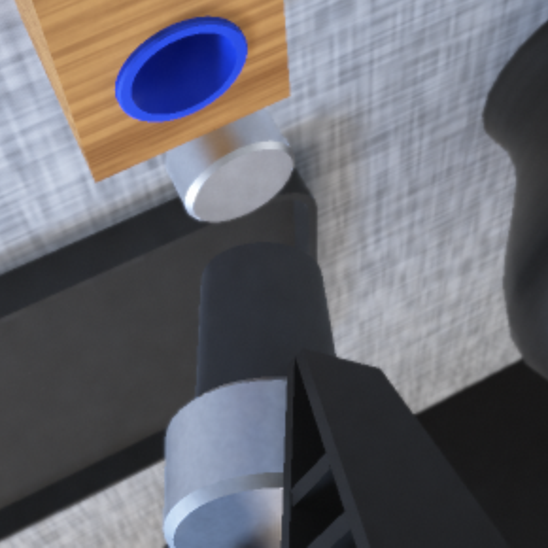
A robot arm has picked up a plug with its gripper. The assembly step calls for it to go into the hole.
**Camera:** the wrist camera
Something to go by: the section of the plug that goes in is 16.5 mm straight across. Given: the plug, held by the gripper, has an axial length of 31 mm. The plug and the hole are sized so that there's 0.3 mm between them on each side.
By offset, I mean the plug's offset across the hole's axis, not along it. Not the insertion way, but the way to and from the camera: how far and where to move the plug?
2 mm farther from the camera

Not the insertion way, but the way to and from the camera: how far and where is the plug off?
2 mm too close to the camera

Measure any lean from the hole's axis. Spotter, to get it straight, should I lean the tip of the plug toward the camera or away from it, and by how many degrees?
Toward the camera, 16°

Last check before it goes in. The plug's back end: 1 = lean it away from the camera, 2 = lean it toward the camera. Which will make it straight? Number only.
1

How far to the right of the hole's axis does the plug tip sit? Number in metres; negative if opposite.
-0.004

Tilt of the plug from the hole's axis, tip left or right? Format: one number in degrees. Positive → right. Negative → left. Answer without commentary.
20

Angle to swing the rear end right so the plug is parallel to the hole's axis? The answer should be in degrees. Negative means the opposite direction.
20
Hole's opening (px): [184, 74]
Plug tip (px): [261, 281]
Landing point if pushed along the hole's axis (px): [154, 82]
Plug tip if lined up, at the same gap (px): [295, 269]
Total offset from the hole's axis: 0.005 m
